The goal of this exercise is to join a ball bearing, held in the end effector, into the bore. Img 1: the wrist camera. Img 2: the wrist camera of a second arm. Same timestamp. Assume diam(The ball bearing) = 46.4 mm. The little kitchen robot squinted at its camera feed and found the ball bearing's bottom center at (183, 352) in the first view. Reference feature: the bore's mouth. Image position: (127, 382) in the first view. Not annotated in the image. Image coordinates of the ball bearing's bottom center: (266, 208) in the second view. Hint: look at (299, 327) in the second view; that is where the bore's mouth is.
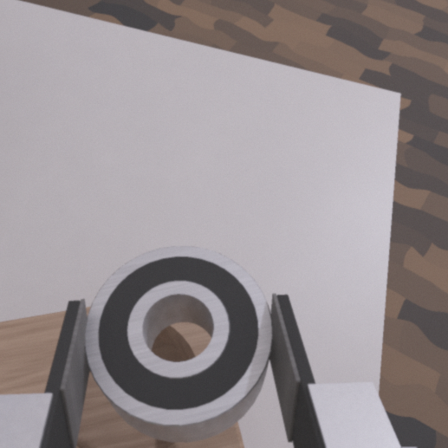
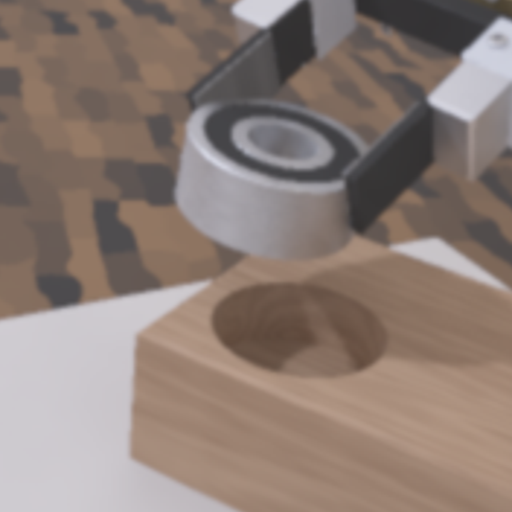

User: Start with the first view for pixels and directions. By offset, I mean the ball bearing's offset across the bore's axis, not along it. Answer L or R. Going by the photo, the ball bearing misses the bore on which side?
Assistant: R
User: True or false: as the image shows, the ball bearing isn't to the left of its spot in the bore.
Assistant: True
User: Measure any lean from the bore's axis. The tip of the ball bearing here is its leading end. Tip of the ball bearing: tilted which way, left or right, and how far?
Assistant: 7° to the right
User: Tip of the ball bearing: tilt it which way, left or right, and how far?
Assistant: 7° to the left
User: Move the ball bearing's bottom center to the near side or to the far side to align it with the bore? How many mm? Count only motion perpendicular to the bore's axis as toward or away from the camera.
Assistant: 0 mm
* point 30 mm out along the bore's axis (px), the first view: (124, 349)
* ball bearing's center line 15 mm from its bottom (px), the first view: (179, 332)
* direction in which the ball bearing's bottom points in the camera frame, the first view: [0.04, 0.56, 0.83]
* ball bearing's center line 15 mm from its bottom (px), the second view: (279, 155)
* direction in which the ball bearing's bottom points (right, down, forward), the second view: [-0.21, 0.77, 0.61]
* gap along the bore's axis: 28 mm
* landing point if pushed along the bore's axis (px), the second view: (254, 301)
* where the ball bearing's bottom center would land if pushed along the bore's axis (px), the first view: (178, 382)
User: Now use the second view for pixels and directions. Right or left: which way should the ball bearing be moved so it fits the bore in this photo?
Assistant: right
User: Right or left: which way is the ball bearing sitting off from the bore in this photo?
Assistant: left
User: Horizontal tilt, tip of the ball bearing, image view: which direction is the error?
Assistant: Left
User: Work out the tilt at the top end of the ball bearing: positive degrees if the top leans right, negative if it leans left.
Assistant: +6°
